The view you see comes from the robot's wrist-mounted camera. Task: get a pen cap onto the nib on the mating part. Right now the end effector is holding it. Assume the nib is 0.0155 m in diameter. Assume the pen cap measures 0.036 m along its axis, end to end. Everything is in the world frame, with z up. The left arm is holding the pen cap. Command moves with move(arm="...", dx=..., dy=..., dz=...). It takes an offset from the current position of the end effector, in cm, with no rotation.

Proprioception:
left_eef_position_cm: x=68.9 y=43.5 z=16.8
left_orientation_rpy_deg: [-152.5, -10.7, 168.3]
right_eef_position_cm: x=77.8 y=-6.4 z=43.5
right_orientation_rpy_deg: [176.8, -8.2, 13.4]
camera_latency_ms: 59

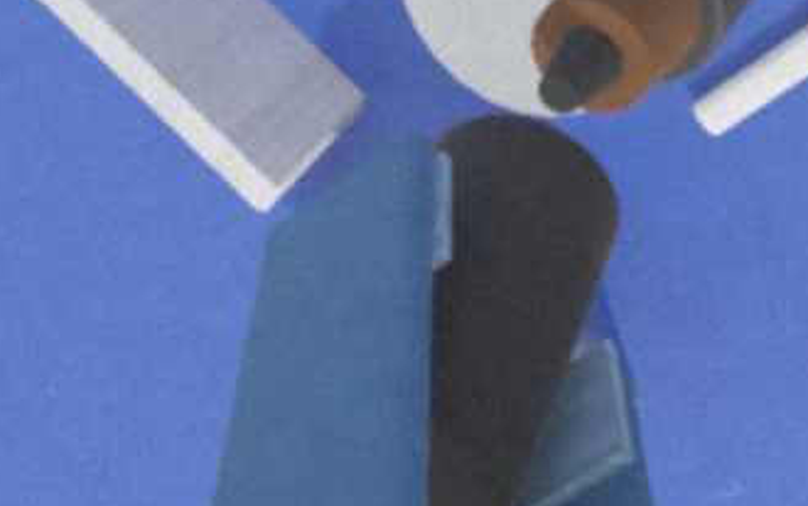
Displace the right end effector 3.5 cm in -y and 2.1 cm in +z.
move(arm="right", dx=0.0, dy=-3.5, dz=2.1)
